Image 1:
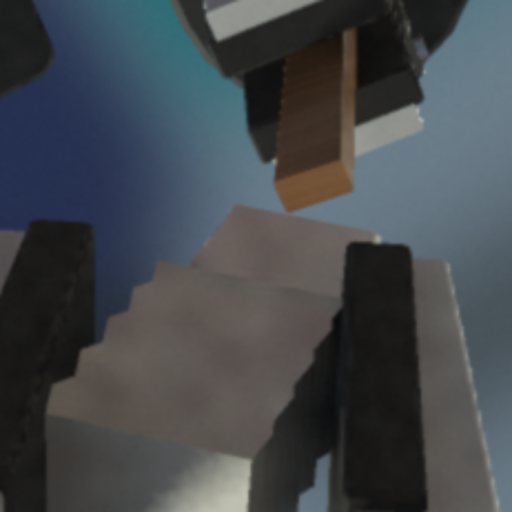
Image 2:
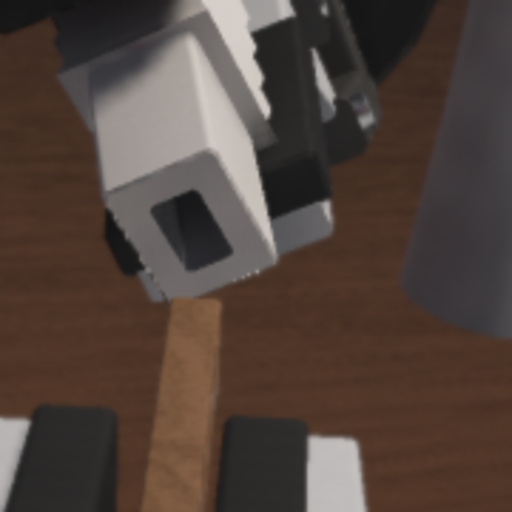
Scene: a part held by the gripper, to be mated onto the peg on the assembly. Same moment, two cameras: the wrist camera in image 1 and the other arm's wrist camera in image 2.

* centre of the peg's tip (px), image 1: (313, 186)
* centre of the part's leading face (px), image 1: (302, 267)
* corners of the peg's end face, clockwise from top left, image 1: (272, 182), (341, 159), (354, 191), (286, 213)
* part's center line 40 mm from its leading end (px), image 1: (157, 494)
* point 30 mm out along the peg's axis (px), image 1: (304, 346)
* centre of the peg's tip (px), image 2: (194, 340)
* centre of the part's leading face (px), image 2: (192, 231)
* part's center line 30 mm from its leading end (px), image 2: (158, 40)
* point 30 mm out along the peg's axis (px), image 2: (215, 175)
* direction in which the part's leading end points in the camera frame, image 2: [0.15, 0.70, -0.69]
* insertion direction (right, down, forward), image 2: [-0.02, 0.56, -0.83]
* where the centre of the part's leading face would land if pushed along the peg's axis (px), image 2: (176, 339)
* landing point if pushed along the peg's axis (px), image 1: (308, 175)
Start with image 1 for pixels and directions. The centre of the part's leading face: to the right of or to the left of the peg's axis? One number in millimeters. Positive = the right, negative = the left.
-1
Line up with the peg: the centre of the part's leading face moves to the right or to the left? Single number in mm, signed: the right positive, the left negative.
1
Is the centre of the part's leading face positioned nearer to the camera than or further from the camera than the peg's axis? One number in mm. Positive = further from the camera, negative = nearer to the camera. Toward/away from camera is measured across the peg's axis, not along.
-1
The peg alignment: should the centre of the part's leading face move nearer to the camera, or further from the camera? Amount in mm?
further, 1 mm
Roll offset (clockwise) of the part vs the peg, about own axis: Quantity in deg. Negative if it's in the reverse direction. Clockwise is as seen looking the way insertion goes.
26
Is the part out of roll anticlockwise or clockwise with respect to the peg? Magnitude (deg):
clockwise, 26 deg
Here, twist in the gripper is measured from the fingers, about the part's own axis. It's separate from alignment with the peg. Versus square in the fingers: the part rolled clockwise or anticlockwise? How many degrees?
clockwise, 1 deg
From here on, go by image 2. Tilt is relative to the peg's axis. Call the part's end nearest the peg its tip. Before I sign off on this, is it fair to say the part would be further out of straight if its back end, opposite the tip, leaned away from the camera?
No
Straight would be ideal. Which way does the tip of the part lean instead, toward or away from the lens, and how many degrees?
Away from the lens, 10°
